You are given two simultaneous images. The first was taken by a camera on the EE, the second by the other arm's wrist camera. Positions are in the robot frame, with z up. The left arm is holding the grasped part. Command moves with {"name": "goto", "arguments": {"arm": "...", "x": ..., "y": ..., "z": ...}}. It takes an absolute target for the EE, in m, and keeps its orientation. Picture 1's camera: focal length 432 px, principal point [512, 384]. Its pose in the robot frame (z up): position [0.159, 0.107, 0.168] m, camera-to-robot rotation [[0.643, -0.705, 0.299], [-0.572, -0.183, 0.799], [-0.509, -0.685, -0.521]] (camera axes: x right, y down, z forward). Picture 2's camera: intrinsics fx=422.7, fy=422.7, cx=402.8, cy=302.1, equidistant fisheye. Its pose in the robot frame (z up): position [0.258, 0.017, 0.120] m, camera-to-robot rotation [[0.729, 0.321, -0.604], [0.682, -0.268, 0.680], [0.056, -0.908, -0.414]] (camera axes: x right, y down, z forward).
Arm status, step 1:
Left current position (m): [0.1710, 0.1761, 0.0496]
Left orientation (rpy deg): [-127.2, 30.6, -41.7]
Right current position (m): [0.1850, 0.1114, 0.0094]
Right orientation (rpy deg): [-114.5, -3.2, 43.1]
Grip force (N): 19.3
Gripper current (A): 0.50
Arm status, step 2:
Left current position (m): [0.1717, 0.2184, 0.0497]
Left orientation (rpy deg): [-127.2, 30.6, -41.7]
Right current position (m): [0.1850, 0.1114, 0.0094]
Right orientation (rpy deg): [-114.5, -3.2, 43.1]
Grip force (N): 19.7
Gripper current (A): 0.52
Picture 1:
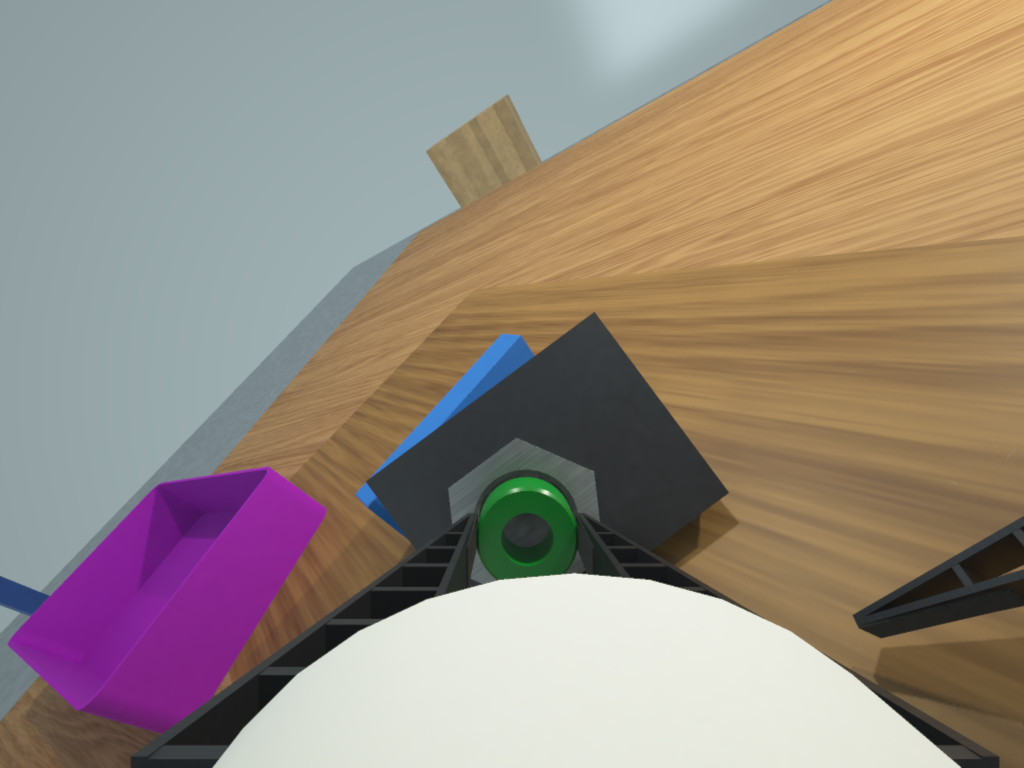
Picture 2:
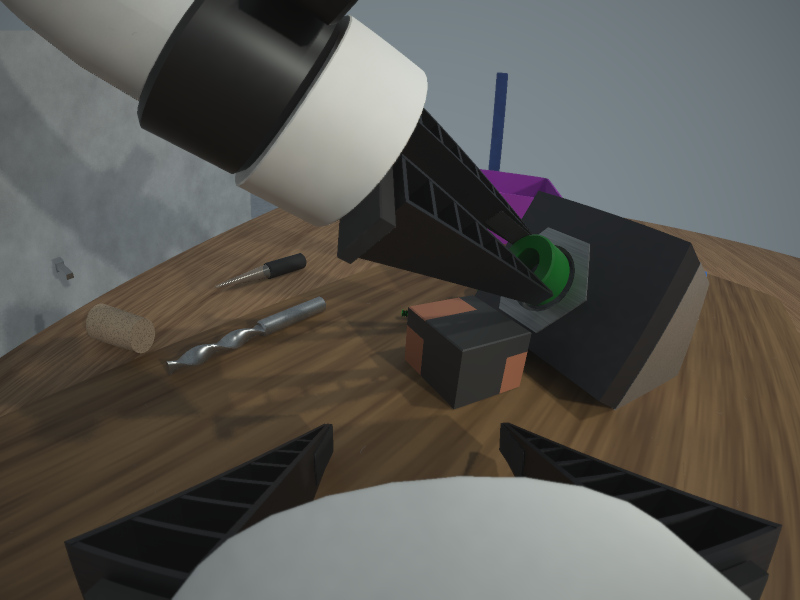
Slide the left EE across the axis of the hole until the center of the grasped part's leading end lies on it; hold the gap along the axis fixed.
{"name": "goto", "arguments": {"arm": "left", "x": 0.1717, "y": 0.2184, "z": 0.0497}}

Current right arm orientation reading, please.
[-114.5, -3.2, 43.1]
